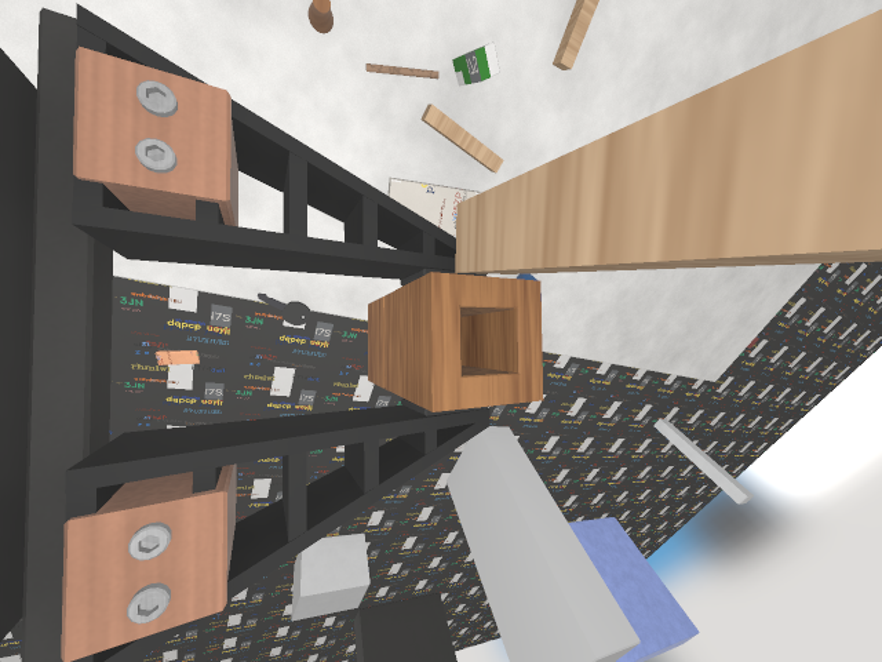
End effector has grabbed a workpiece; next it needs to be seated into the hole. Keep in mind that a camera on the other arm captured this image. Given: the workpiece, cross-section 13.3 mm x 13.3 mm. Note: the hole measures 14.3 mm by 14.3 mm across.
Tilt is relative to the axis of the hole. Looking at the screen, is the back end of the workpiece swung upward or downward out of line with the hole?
downward
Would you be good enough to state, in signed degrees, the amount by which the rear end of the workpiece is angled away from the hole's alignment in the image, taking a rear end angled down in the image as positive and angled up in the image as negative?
+9.4°
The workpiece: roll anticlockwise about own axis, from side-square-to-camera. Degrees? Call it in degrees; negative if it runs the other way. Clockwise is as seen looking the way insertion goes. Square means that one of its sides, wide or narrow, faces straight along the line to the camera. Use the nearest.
-13.4
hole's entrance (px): (491,340)
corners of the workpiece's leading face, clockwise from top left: (456,204), (512,211), (509,274), (455,272)
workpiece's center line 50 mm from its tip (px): (858,163)
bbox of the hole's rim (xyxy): [461, 306, 519, 376]
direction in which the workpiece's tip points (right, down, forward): [-0.42, -0.13, 0.90]
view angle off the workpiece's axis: 32.6°
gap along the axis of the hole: 1.8 mm
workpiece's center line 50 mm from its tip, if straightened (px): (864,39)
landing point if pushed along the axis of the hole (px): (480,243)
